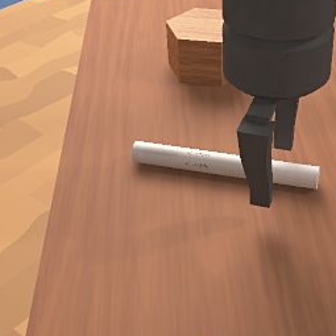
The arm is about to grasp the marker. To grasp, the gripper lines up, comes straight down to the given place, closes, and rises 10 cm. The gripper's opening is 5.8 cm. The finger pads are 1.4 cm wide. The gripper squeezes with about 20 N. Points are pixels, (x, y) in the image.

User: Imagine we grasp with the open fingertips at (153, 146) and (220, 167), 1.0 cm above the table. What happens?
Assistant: A finger hits the marker on the way in.
